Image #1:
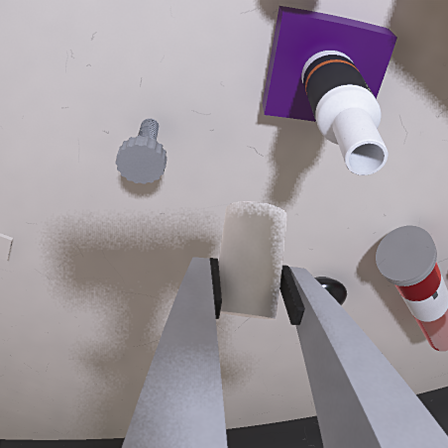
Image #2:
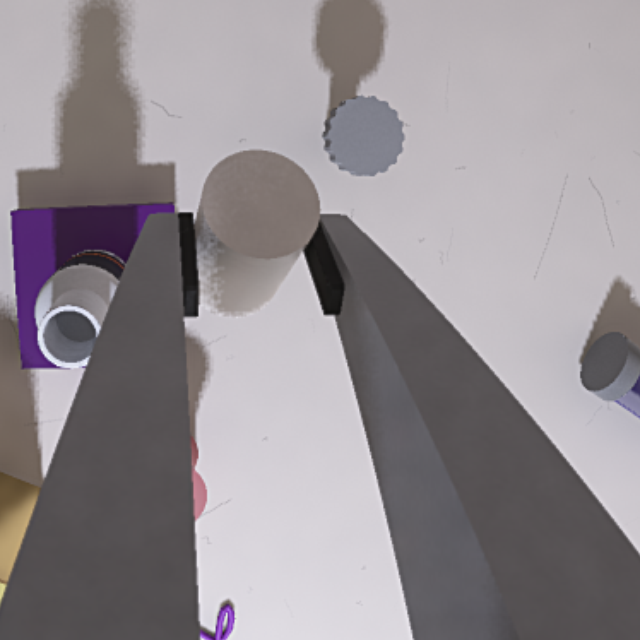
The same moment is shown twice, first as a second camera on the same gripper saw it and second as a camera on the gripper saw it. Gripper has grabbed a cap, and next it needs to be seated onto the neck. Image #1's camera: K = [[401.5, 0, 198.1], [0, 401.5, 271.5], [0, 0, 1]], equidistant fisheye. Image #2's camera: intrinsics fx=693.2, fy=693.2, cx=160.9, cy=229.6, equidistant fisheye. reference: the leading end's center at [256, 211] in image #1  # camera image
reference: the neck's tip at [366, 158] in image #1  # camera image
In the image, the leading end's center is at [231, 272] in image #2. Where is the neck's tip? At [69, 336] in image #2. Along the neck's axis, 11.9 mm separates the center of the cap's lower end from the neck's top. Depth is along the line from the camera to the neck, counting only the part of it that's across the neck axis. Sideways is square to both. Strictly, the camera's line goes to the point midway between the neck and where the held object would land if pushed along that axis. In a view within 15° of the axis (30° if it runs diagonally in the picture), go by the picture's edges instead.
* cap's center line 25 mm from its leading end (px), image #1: [244, 308]
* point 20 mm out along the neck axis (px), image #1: [386, 210]
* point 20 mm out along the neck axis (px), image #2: [53, 367]
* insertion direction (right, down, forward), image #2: [0.00, -0.09, 1.00]
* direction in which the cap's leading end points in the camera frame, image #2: [-0.05, 0.40, 0.92]
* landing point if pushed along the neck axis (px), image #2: [225, 262]
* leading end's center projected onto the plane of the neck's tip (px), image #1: [254, 181]
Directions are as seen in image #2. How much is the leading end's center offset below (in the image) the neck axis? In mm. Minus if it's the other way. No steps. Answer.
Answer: -14
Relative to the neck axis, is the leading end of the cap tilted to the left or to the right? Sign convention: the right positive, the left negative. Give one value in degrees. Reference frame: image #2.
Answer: -3
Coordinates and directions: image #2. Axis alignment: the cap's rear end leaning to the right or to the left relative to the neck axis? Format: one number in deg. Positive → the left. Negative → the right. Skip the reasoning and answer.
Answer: -3
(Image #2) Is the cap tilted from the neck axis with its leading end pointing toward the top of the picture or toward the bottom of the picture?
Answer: down
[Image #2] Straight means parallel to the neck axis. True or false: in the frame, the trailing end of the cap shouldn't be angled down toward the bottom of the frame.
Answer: False
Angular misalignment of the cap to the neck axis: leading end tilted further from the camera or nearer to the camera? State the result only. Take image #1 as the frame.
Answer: nearer
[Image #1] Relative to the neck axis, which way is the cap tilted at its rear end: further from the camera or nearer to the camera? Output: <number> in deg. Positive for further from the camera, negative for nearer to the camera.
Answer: +25
